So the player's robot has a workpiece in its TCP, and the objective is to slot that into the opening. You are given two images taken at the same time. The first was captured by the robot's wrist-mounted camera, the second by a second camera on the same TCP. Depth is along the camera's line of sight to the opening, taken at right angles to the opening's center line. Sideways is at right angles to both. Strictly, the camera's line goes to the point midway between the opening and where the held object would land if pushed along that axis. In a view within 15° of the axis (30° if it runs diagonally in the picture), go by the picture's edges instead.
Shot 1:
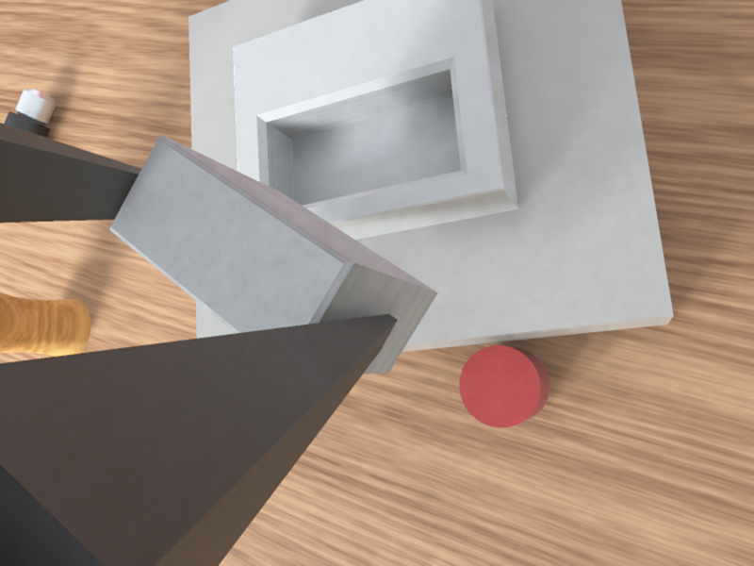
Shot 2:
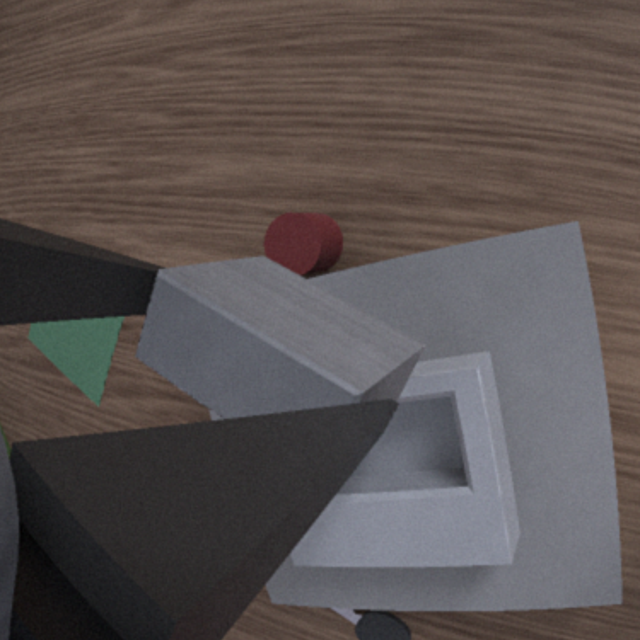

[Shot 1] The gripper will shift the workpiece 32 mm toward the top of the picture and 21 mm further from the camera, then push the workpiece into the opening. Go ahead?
No. Twist the workpiece 39° anticlockwise, as seen from its rear end. Then make that move, and slide it straight in.
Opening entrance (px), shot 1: (352, 141)
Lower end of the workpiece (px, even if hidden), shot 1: (333, 277)
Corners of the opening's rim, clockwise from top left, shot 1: (262, 119), (447, 65), (458, 168), (266, 210)
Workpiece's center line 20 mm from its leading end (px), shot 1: (288, 264)
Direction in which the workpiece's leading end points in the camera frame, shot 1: [0.41, 0.13, 0.90]
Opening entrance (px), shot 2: (366, 453)
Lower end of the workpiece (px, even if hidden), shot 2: (326, 333)
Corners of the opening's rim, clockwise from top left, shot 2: (275, 419), (448, 398), (466, 489), (298, 498)
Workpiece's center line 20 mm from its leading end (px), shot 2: (289, 348)
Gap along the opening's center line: 11 mm
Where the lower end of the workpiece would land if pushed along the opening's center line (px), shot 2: (344, 325)
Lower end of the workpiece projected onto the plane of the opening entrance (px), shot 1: (354, 283)
